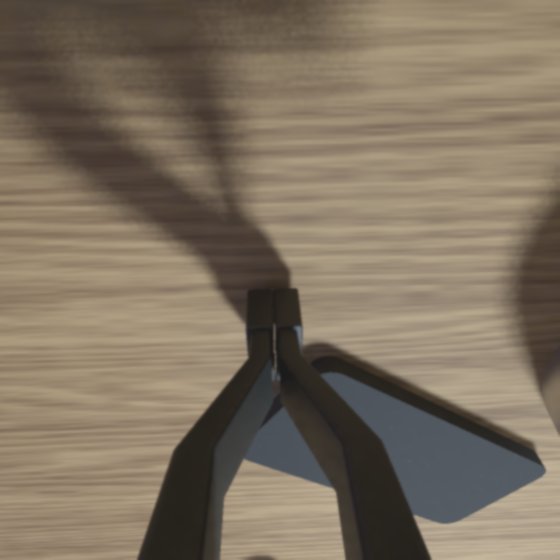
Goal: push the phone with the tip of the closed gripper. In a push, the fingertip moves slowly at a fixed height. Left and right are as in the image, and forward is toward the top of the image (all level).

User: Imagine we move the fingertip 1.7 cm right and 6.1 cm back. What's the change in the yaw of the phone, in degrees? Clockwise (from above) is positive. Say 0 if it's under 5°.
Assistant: -11

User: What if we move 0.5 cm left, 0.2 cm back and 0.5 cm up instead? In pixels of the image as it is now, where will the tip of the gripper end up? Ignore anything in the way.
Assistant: (259, 329)
